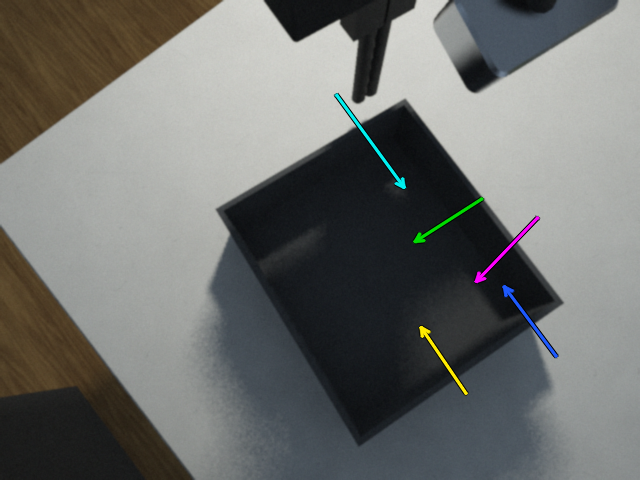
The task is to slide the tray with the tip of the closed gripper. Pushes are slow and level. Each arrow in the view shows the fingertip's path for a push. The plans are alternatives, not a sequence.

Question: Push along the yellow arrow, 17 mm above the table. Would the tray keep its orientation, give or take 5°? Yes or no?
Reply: Yes

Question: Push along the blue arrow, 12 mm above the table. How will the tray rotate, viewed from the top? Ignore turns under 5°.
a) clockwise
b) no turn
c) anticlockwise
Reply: c
